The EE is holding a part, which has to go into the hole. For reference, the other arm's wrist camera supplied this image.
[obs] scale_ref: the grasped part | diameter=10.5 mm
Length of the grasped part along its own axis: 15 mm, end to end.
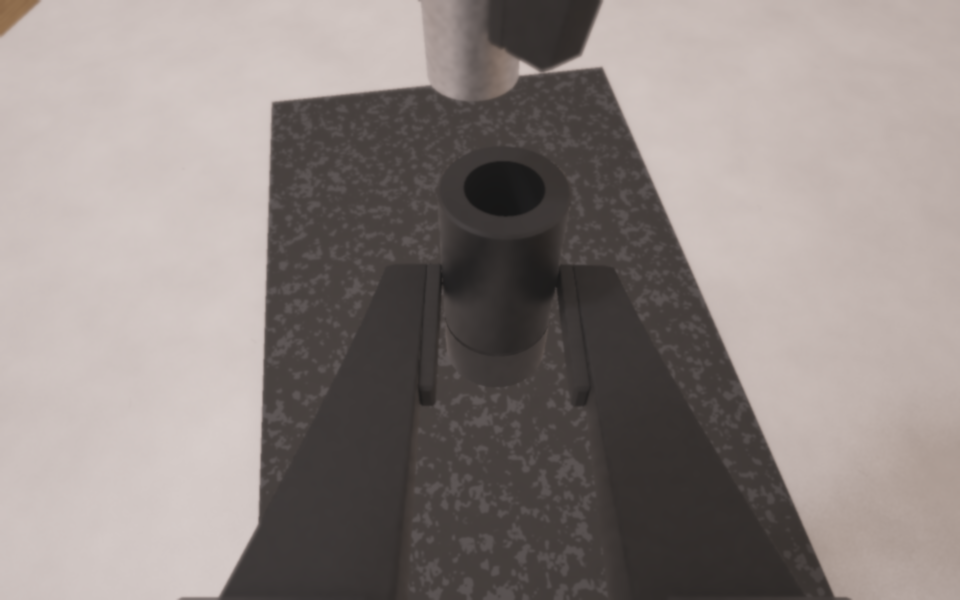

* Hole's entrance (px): [504, 187]
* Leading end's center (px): [473, 71]
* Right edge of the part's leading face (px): [519, 72]
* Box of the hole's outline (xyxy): [463, 161, 545, 216]
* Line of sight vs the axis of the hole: 48°
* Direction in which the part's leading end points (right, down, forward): [0.00, 0.56, 0.83]
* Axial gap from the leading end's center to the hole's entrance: 15.0 mm
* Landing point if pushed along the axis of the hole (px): [472, 173]
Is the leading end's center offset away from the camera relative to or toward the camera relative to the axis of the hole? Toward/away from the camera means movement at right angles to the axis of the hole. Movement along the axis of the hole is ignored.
Away
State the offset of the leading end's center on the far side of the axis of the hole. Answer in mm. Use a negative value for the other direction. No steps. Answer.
2.6
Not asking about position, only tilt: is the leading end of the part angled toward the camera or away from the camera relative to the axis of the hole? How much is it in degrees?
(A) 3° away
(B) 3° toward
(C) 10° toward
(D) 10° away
A
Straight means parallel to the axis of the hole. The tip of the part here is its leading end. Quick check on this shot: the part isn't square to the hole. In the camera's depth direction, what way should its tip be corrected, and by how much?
Toward the camera, 3°
